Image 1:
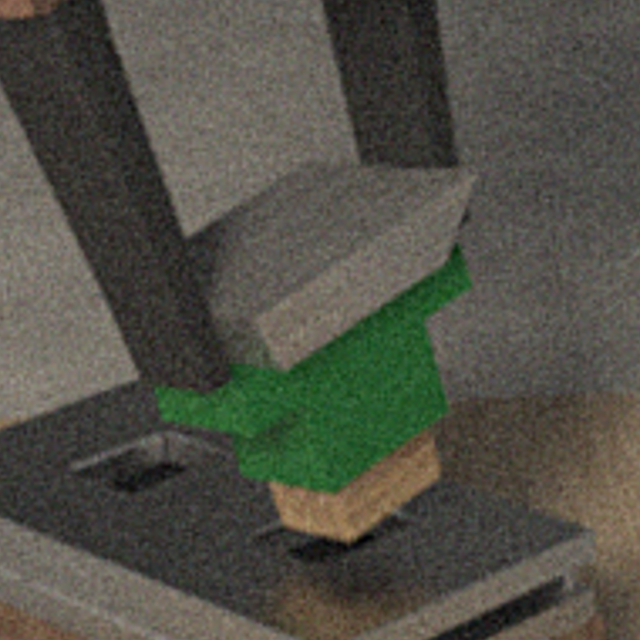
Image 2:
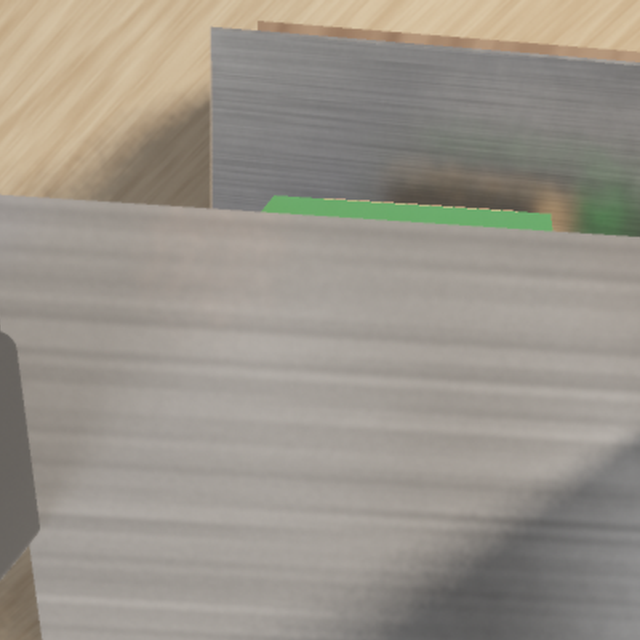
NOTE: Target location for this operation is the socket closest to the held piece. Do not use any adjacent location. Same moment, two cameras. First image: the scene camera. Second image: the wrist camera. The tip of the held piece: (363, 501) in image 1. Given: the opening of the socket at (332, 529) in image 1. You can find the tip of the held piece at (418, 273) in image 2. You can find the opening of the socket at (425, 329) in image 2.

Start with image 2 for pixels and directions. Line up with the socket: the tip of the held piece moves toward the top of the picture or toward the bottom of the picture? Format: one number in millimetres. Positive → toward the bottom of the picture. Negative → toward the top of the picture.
9.4
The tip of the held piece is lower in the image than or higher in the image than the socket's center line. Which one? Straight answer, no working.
Higher
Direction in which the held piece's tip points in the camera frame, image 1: [0.31, 0.83, 0.47]
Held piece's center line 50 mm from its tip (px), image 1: (291, 261)
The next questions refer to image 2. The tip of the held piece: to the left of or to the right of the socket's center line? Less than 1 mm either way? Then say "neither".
Right
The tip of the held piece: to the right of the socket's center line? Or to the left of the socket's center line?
Right
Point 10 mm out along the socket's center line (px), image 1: (330, 481)
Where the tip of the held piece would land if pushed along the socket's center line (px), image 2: (435, 262)
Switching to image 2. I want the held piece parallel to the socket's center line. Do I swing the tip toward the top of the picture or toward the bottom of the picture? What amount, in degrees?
Down, 8°
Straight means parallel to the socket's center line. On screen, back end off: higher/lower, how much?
Lower, 8°
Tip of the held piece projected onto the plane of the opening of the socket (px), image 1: (364, 543)
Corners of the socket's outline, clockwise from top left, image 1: (245, 537), (346, 494), (419, 520), (317, 565)
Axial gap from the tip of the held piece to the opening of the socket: 8.6 mm
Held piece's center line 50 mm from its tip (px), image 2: (373, 447)
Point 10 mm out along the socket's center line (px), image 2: (404, 345)
